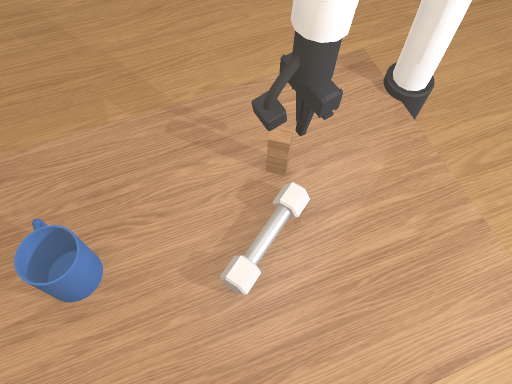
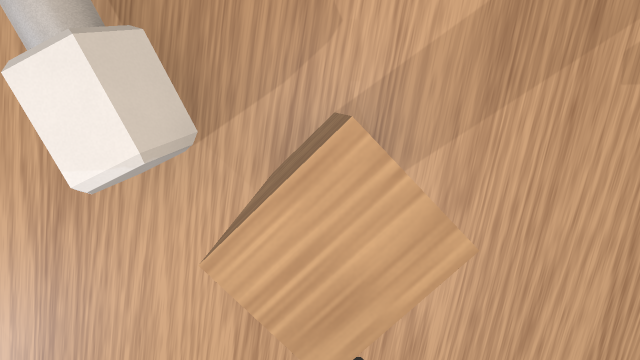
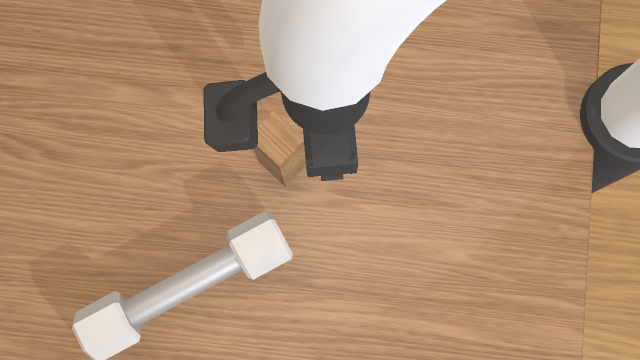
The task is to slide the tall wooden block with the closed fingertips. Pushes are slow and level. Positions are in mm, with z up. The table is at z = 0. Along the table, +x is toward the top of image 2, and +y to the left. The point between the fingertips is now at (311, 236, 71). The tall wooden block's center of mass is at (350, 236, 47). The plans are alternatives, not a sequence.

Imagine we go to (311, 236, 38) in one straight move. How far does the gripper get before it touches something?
All the way

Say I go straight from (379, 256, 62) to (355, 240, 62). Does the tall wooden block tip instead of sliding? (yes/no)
yes

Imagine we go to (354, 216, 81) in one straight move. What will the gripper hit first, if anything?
The tall wooden block

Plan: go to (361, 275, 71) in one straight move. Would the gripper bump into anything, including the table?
Yes.
